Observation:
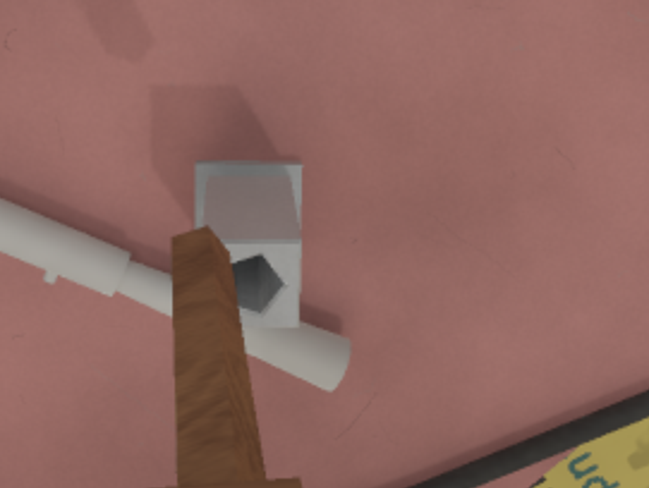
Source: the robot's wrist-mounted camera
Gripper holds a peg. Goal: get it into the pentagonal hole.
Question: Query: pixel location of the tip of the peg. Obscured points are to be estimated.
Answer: (197, 252)
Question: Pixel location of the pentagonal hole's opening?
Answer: (250, 285)
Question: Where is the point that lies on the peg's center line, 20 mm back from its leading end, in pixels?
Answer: (204, 337)
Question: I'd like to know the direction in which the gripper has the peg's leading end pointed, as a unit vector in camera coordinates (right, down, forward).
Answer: [-0.15, -0.30, 0.94]
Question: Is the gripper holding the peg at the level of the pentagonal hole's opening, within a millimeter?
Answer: no
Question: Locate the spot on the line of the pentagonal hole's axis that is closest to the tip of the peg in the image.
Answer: (251, 316)
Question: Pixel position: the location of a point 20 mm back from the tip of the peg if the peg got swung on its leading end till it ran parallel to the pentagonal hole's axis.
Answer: (189, 328)
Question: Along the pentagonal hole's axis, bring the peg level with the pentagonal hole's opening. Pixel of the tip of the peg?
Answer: (200, 225)
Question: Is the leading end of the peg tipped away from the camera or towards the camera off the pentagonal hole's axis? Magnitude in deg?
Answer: 3.0° towards
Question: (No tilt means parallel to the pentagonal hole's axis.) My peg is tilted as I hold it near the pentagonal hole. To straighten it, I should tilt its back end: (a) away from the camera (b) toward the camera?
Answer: b
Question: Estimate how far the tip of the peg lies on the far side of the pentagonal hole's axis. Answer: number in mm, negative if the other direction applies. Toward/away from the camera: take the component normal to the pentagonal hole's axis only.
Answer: -9
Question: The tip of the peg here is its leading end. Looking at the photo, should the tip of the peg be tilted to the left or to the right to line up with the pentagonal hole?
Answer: To the right.
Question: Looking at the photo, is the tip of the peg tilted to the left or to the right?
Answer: To the left.
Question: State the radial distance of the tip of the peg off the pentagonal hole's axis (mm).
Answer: 12
